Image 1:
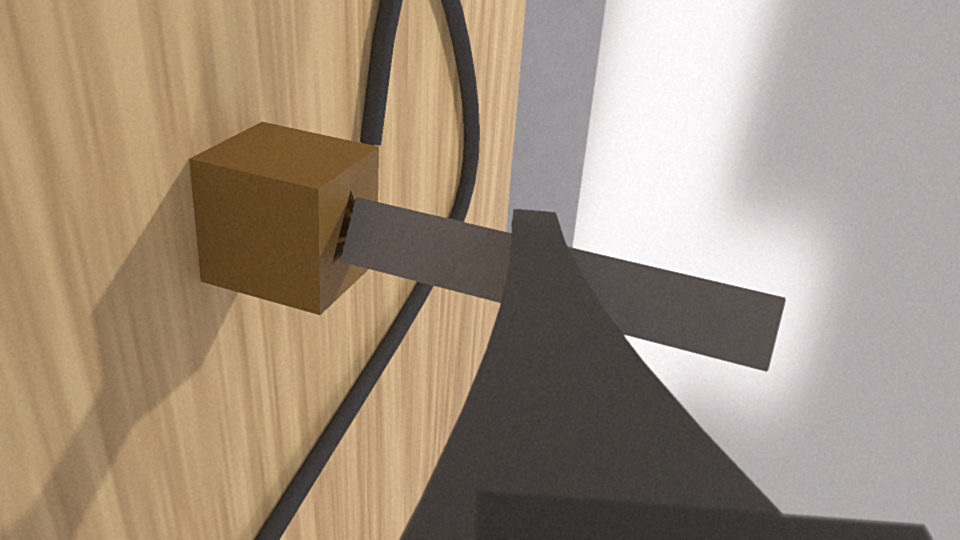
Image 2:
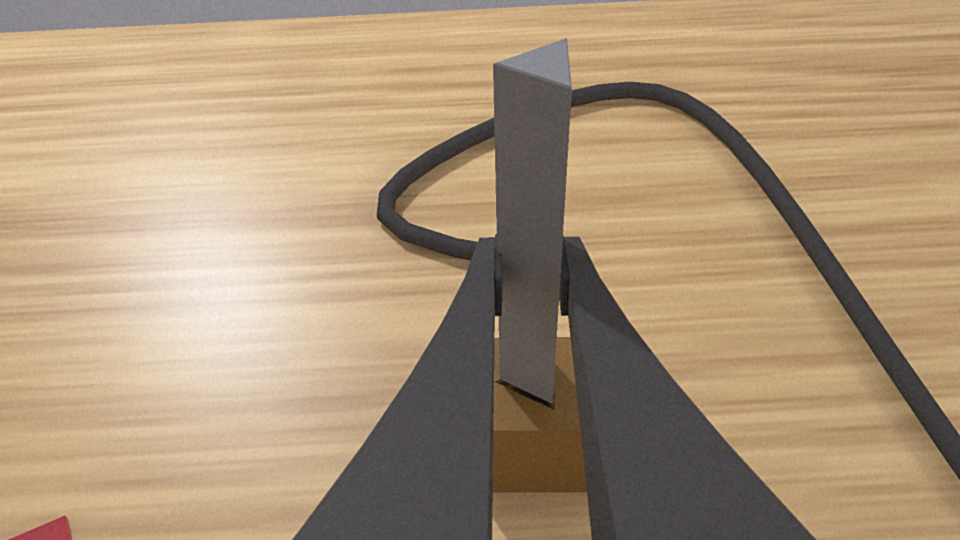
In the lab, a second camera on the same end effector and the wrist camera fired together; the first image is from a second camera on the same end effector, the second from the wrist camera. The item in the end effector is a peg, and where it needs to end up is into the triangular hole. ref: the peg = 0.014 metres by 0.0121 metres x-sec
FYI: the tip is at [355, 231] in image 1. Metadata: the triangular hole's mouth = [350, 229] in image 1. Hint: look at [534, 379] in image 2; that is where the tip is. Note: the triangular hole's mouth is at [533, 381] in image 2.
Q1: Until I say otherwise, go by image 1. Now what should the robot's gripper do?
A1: It's lined up and straight, so guide it straight in.
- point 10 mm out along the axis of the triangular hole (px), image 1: [392, 239]
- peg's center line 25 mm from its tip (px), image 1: [463, 257]
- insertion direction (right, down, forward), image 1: [-0.93, -0.23, 0.27]
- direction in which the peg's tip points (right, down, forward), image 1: [-0.93, -0.23, 0.27]
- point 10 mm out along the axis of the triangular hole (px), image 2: [534, 356]
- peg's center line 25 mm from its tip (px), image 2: [536, 312]
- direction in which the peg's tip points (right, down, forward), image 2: [0.03, 0.67, 0.74]
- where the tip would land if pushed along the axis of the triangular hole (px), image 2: [534, 382]
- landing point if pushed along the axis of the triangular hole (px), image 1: [350, 229]
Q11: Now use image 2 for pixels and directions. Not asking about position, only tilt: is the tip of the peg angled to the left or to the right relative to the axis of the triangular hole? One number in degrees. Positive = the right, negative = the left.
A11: 0
